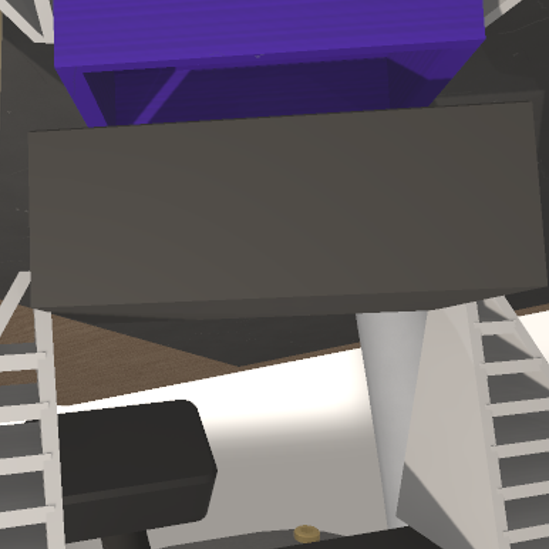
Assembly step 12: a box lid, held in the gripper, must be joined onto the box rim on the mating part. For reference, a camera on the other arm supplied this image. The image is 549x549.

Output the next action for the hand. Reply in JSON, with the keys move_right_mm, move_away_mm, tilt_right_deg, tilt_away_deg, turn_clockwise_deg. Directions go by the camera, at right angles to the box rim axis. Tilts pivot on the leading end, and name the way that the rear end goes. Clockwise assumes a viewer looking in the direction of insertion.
{"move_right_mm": -0.3, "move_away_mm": 0.2, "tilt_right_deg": 0, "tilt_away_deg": 0, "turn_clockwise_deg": 0}
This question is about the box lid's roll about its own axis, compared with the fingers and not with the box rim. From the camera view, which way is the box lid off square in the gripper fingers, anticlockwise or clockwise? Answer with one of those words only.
anticlockwise
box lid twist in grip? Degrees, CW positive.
-18°
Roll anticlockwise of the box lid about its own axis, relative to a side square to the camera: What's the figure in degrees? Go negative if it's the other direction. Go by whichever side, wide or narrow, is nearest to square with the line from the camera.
-5
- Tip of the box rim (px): (257, 104)
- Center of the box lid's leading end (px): (261, 163)
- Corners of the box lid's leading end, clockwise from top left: (27, 129), (531, 99), (424, 187), (90, 204)
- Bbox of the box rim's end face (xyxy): [54, 38, 485, 149]
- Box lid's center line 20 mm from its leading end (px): (268, 303)
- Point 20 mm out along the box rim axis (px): (263, 241)
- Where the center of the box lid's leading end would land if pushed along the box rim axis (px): (259, 103)
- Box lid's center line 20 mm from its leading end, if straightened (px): (268, 303)
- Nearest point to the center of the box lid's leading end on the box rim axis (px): (259, 164)
